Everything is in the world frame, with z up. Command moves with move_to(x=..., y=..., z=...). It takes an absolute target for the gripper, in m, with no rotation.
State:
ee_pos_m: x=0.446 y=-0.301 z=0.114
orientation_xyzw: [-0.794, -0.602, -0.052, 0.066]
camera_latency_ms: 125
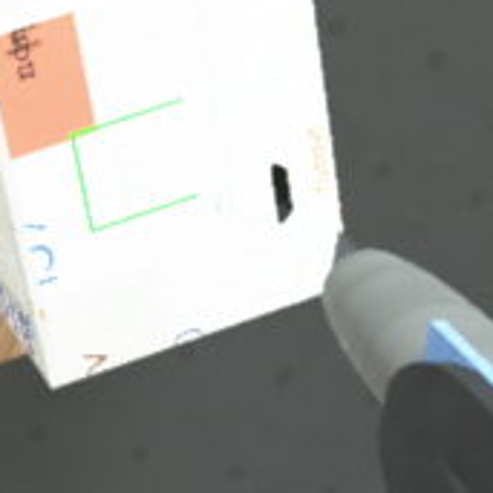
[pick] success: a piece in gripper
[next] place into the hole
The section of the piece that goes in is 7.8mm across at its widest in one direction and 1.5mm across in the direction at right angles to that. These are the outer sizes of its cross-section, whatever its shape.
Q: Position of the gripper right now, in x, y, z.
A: x=0.446 y=-0.301 z=0.114

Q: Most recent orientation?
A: [-0.794, -0.602, -0.052, 0.066]

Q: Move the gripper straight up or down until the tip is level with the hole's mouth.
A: move_to(x=0.446, y=-0.301, z=0.105)
